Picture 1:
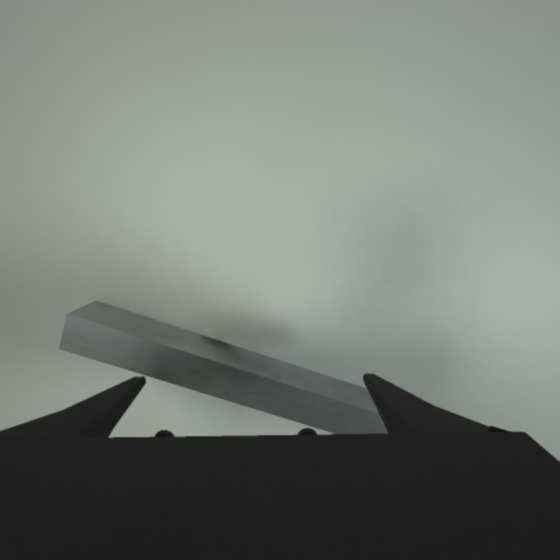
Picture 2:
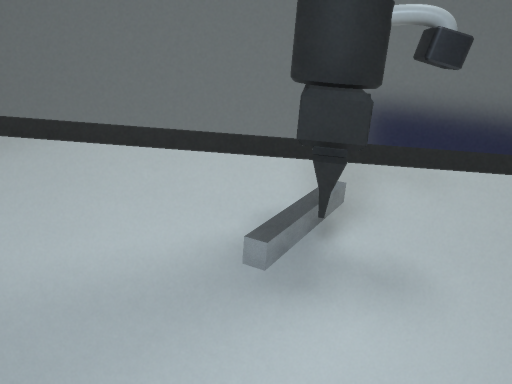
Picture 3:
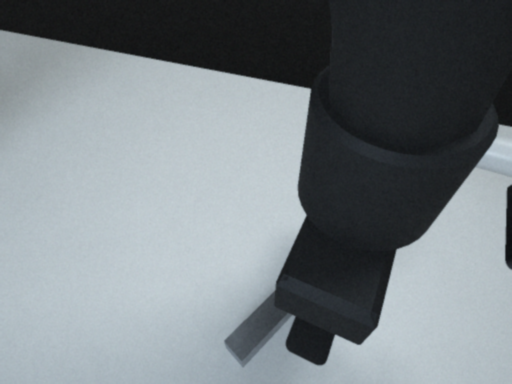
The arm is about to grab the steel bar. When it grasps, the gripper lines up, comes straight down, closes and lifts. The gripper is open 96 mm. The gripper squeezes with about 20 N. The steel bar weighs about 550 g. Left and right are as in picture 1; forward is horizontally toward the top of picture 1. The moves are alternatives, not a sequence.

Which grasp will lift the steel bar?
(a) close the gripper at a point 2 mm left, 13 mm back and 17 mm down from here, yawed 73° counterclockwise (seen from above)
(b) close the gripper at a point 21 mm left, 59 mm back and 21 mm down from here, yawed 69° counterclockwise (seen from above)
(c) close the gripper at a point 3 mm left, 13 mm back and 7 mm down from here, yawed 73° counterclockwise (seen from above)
(a)
